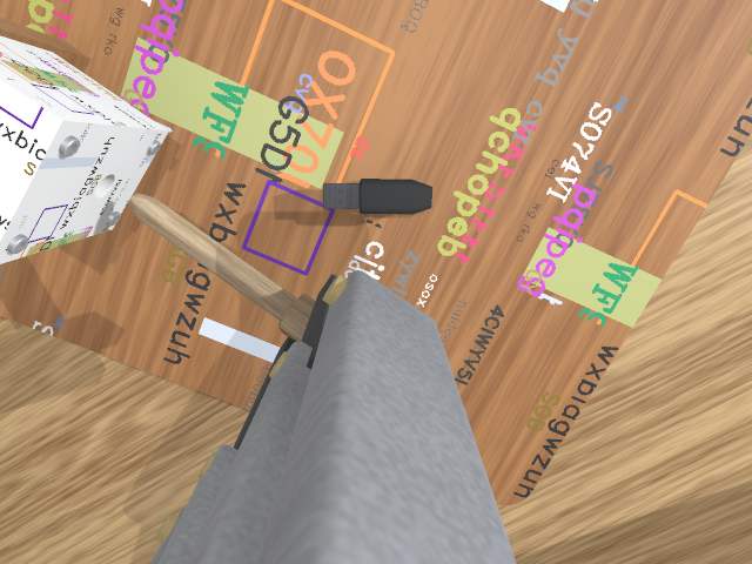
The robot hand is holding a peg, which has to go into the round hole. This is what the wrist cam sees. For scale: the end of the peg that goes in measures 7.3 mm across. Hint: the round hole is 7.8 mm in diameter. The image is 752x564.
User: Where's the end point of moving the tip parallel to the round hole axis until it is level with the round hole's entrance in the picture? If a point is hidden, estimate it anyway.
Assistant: [112, 185]

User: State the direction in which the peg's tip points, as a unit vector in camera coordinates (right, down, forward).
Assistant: [-0.82, -0.56, 0.14]

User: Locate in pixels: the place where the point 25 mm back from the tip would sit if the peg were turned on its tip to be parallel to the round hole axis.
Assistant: [215, 251]

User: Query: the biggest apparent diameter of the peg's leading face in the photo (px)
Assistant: 18

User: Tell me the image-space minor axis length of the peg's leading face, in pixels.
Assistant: 11

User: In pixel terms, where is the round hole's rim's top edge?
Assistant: [113, 174]

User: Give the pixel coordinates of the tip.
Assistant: [135, 200]

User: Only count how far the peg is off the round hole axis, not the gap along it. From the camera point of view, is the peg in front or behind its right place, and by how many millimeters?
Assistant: Behind, 4 mm

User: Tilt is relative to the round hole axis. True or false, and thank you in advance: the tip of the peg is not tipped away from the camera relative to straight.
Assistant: False

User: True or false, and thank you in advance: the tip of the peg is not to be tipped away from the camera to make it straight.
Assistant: True

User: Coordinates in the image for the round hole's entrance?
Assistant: [104, 186]

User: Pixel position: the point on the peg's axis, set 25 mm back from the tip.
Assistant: [205, 250]
